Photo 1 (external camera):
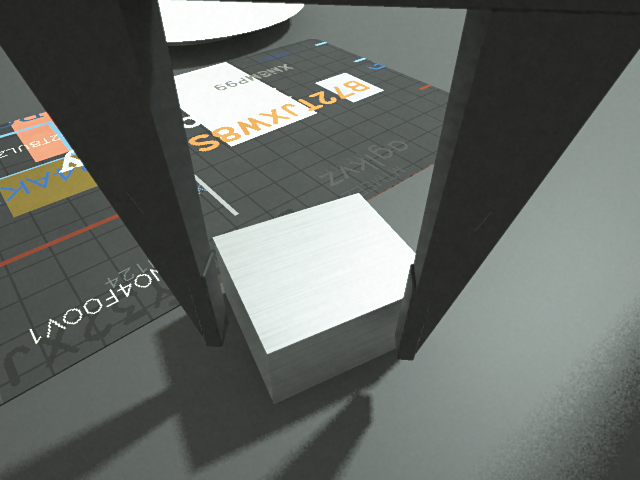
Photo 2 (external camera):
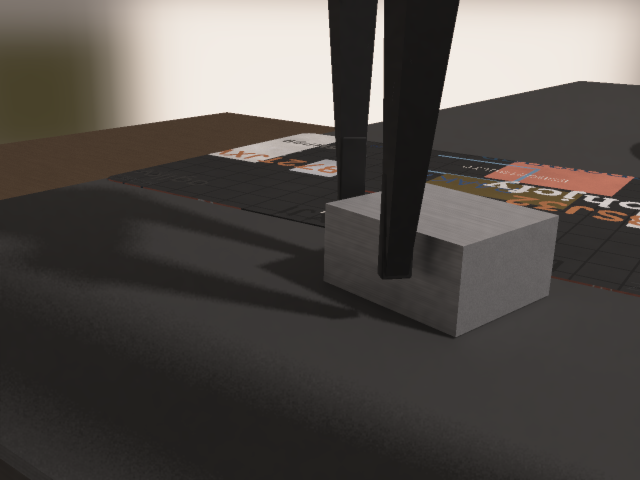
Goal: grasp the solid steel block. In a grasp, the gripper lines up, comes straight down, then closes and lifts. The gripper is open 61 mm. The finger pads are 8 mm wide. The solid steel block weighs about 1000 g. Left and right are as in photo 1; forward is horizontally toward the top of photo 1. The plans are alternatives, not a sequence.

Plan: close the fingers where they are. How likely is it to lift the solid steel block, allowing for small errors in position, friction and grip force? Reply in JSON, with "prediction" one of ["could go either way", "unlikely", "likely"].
{"prediction": "unlikely"}

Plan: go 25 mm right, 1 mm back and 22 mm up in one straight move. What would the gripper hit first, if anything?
The solid steel block

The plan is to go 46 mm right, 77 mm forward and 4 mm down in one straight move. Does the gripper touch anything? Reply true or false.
true
